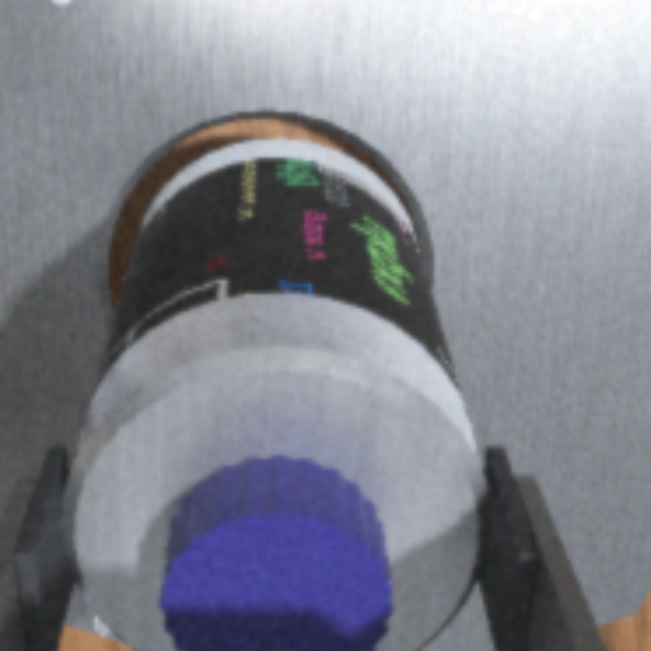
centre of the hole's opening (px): (266, 280)
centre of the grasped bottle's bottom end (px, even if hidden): (276, 275)
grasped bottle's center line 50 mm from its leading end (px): (276, 403)
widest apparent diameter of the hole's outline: 317 px
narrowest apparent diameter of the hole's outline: 300 px
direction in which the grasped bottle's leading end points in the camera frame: [0.00, -0.48, 0.88]
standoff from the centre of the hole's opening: 8.7 mm
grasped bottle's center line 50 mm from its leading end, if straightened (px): (284, 378)
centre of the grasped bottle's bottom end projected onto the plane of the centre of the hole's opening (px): (275, 261)
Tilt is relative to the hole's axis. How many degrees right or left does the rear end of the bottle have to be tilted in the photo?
2° right.
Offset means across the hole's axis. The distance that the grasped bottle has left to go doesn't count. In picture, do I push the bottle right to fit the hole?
No
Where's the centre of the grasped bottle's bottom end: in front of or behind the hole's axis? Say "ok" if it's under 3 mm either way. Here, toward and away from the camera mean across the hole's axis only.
in front
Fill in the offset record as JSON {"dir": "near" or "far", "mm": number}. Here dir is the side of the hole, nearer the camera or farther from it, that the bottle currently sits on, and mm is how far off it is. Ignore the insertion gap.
{"dir": "near", "mm": 4.0}
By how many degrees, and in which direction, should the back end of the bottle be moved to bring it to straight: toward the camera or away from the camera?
5°, toward the camera
